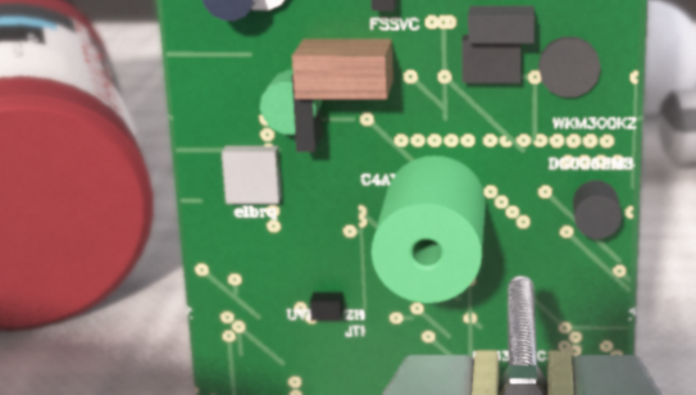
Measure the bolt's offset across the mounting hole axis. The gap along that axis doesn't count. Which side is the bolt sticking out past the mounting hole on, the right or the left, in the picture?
right
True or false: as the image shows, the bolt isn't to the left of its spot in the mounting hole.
True
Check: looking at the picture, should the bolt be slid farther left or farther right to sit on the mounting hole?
Farther left
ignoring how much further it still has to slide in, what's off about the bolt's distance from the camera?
it's too far
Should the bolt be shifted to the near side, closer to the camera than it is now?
Yes
